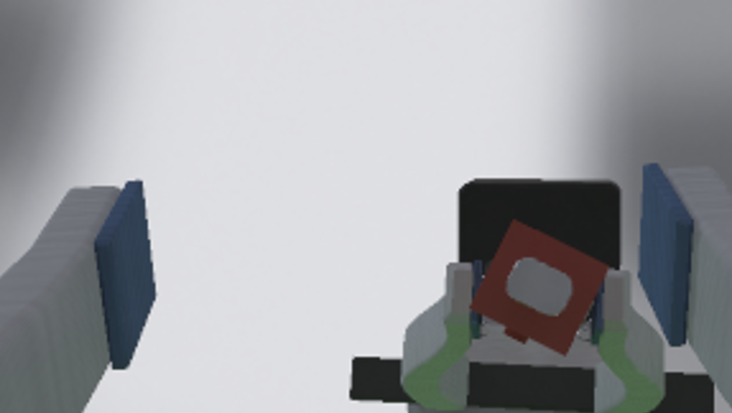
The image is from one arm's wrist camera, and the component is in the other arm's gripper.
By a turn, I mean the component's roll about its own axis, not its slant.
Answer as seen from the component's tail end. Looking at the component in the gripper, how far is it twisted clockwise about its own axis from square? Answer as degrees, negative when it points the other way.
-24

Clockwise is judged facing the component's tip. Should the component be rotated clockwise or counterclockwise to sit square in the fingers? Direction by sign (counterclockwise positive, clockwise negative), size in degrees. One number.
24
